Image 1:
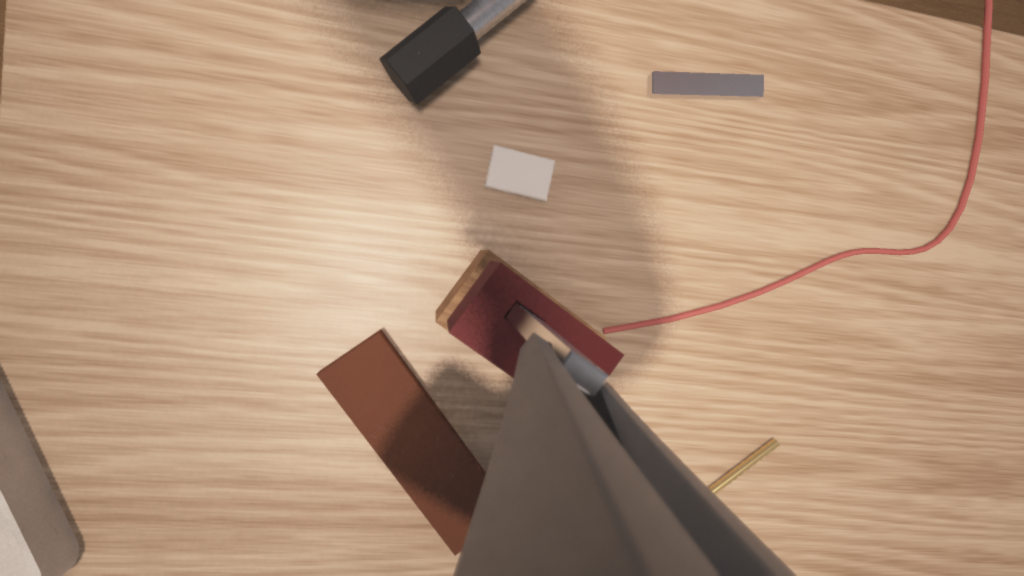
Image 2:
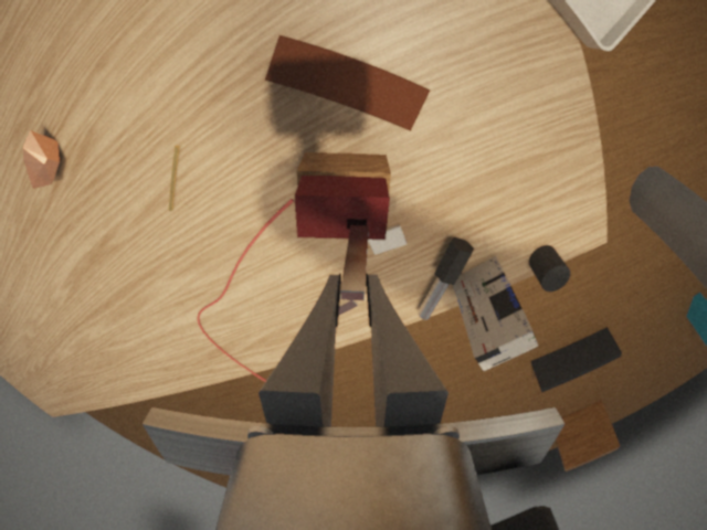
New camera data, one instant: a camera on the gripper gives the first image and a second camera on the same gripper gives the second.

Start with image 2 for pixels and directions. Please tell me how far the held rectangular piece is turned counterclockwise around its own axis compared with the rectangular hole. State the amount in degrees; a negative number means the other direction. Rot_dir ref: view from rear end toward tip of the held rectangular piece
2
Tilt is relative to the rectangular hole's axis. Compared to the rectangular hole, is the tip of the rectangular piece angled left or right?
Right.
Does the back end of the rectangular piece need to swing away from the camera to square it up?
Yes
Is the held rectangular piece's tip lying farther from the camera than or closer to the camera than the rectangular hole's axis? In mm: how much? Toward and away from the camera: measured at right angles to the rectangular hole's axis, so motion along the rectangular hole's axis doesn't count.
farther, 0.1 mm
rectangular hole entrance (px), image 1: [524, 319]
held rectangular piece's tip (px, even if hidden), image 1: [523, 318]
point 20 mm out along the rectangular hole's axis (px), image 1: [538, 329]
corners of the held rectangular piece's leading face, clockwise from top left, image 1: [516, 304], [539, 320], [531, 332], [508, 316]
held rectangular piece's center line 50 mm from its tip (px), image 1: [579, 370]
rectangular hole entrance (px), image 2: [357, 224]
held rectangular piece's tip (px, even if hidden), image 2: [359, 229]
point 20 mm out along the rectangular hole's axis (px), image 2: [357, 245]
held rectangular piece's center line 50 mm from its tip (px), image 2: [352, 292]
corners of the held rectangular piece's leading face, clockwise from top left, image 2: [351, 225], [368, 226], [367, 233], [351, 232]
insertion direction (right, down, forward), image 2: [0.01, -0.62, 0.79]
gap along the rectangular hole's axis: 4.9 mm
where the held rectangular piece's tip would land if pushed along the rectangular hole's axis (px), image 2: [359, 224]
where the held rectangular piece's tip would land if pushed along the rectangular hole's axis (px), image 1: [520, 316]
